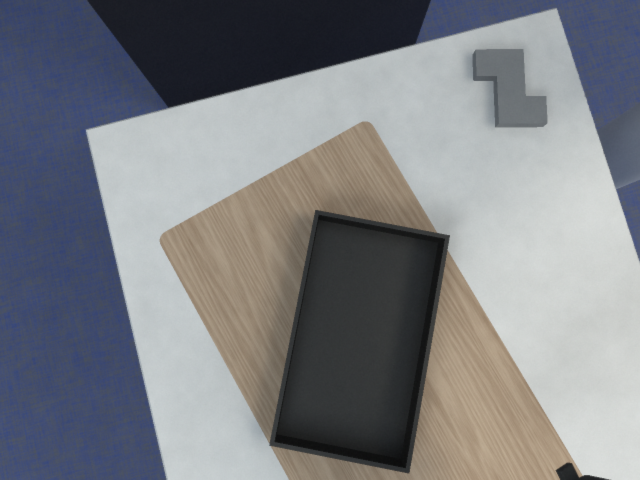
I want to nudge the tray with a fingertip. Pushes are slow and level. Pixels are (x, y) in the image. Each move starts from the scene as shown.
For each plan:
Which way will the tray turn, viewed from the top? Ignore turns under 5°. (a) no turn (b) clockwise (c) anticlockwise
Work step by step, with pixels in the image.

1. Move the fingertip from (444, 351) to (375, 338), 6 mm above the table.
Center of mass: (359, 337)
Looking along the push, its line passes 2 mm right of the center of mass.
That leaves almost no lever to turn it.
Answer: a

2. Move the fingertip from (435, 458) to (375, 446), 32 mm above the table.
Center of mass: (359, 337)
Looking along the push, its line passes 93 mm left of the center of mass.
Pushing on the left turns it clockwise.
Answer: b

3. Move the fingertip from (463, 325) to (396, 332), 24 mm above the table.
Center of mass: (359, 337)
Looking along the push, its line passes 2 mm right of the center of mass.
That leaves almost no lever to turn it.
Answer: a
